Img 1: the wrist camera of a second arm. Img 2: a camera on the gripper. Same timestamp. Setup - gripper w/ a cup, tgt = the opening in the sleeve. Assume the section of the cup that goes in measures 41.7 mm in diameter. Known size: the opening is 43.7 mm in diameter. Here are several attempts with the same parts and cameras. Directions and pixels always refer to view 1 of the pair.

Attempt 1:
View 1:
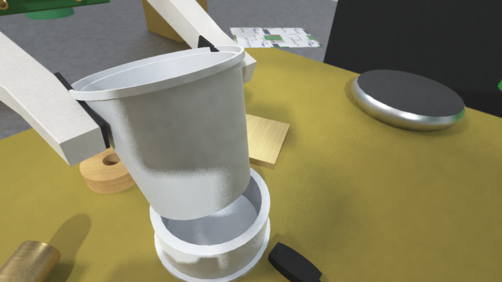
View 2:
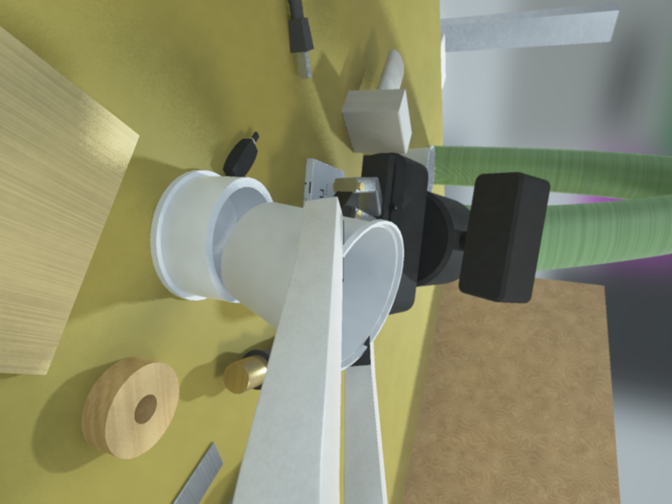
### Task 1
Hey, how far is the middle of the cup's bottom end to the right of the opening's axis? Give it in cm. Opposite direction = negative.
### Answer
-0.37
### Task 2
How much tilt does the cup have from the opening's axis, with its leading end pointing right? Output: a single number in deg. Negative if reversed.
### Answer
+9.7
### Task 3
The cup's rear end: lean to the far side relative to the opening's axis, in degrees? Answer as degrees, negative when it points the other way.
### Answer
+13.4

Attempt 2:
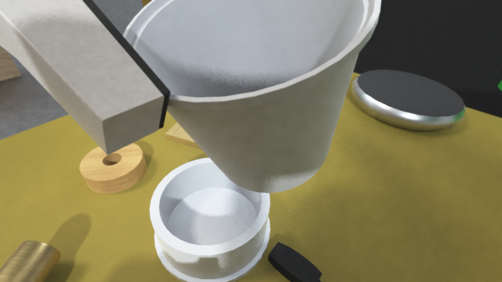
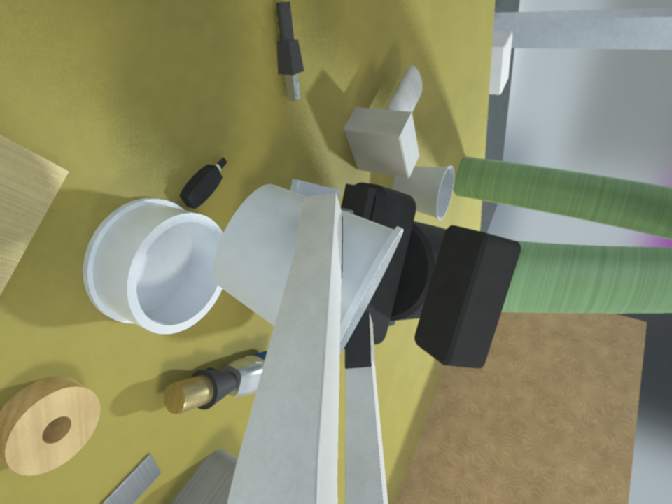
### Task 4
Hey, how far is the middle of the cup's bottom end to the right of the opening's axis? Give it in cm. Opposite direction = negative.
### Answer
+2.28
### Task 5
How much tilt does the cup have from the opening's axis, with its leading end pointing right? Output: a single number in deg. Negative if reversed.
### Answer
+14.3
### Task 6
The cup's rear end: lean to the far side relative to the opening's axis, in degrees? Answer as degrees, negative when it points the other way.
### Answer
-14.8

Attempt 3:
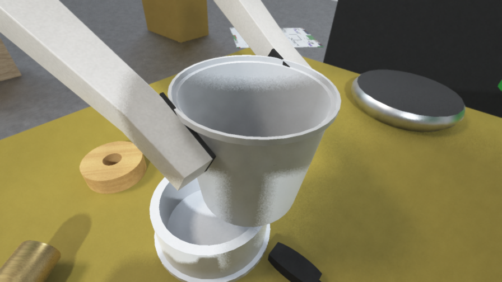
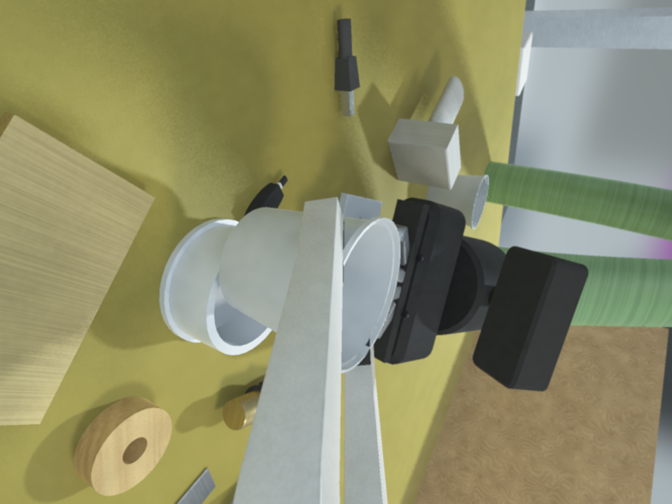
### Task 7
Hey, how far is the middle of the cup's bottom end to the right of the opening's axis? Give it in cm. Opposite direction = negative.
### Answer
+1.64
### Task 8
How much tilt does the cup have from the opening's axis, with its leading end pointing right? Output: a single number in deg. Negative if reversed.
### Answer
+0.2
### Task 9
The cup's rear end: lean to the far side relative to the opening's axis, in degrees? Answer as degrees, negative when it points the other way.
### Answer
-0.2

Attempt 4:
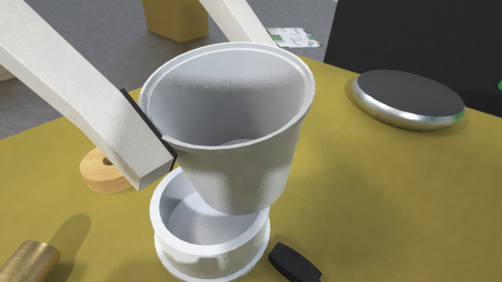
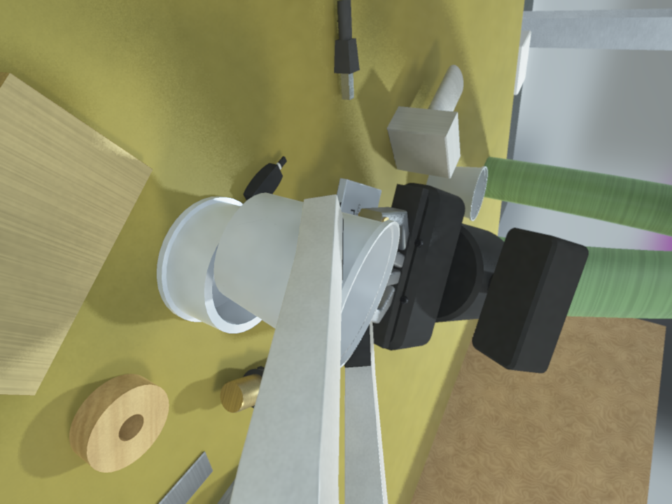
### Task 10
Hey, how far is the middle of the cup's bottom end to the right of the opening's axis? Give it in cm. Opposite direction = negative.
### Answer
+1.35
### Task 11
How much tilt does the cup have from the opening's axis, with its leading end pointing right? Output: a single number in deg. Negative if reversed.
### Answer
+7.5
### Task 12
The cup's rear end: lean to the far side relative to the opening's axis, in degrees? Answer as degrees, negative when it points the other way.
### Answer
-7.9
